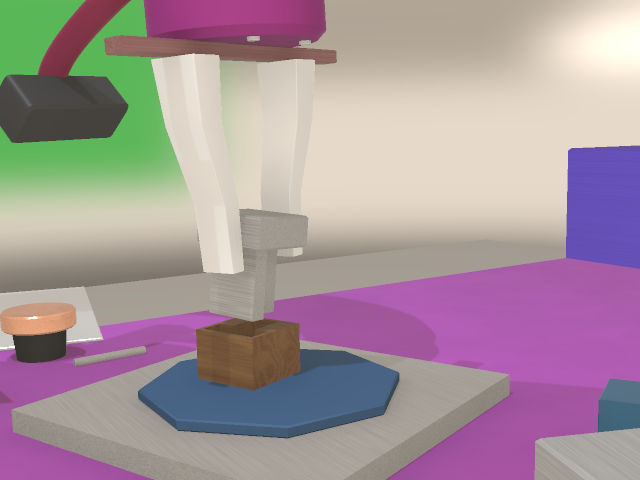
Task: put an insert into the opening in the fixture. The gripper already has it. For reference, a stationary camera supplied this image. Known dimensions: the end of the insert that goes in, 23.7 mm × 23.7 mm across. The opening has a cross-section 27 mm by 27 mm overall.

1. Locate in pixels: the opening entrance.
[248, 326]
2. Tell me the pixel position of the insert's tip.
[248, 313]
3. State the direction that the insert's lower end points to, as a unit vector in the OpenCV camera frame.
[-0.07, 0.99, 0.12]
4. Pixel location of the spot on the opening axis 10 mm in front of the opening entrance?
[247, 303]
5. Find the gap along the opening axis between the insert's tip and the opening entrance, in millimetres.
5
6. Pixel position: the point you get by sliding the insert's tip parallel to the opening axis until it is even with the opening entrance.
[248, 325]
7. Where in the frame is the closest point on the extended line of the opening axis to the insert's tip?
[247, 314]
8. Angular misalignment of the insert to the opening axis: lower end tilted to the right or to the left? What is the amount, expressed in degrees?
5.3 deg left
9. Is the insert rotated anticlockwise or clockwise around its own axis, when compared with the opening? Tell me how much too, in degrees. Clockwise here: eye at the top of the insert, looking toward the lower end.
1.6 deg anticlockwise
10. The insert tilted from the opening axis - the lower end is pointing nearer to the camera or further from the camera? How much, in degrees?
0.9 deg nearer
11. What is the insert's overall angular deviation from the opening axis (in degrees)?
5.4
